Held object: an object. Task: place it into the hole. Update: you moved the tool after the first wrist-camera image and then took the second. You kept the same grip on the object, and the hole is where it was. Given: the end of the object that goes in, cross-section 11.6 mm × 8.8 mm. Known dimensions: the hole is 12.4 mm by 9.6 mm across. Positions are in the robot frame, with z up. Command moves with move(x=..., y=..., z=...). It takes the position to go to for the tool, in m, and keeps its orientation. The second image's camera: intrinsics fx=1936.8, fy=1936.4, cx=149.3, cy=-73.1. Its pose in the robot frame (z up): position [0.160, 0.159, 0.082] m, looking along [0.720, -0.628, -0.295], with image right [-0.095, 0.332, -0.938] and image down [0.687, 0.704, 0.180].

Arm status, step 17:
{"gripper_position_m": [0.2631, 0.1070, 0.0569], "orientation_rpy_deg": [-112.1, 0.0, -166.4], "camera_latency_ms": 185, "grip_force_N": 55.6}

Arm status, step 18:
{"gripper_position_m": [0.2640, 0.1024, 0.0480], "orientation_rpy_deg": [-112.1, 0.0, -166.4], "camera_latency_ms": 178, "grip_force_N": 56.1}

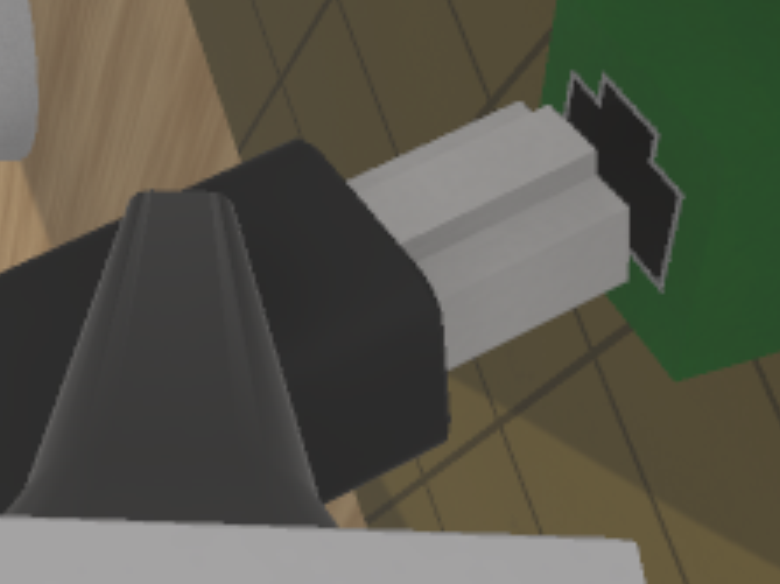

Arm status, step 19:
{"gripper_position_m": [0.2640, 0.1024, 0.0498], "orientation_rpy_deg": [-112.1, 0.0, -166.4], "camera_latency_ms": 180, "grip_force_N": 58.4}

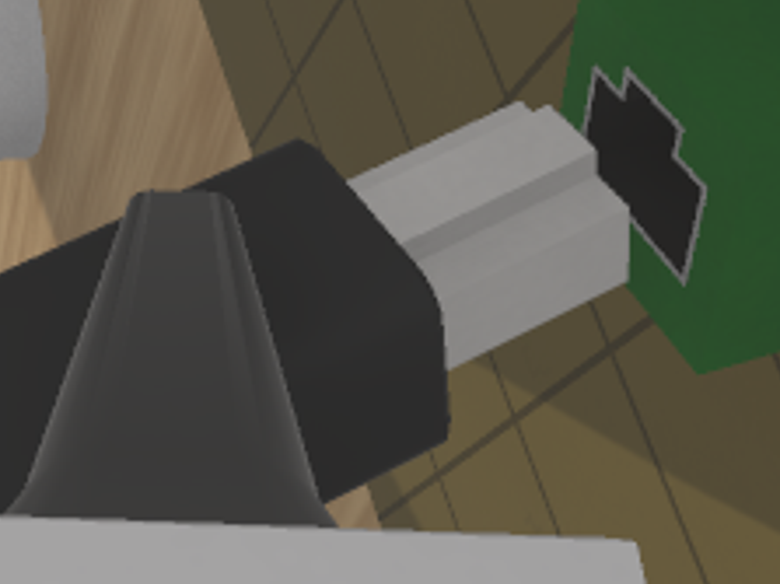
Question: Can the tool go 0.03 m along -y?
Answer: move(x=0.2640, y=0.0724, z=0.0498)
